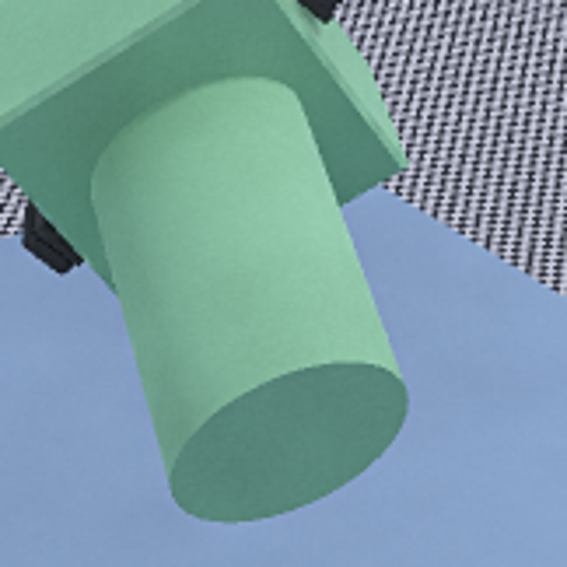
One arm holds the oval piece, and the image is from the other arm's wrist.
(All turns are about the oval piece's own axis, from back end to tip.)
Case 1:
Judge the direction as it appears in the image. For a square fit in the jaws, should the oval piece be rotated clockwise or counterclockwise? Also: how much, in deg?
15.5 degrees counterclockwise

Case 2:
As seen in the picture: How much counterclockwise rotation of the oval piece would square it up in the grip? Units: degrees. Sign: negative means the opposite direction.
15.5

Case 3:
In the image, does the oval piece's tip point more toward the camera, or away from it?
toward

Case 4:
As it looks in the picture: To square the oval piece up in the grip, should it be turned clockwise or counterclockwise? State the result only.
counterclockwise
